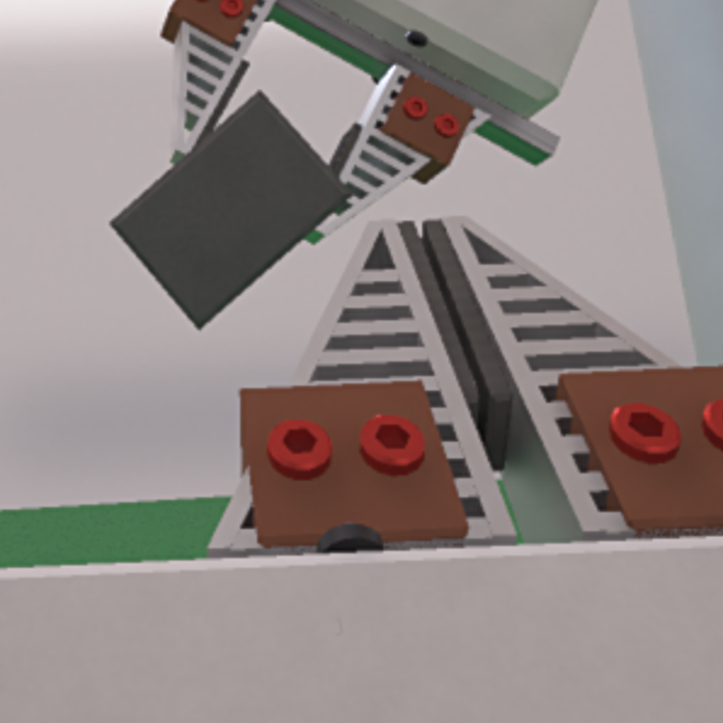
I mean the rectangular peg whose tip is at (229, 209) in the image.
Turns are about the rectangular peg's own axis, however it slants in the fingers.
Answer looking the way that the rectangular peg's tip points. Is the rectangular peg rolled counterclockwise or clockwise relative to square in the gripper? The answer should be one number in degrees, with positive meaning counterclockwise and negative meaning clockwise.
19.1

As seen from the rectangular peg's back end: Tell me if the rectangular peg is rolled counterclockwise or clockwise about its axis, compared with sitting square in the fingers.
Counterclockwise

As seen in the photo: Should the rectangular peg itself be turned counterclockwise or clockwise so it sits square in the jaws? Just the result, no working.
Counterclockwise

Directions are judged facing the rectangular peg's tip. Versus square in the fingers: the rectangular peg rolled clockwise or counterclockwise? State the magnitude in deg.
Clockwise, 19.1 deg
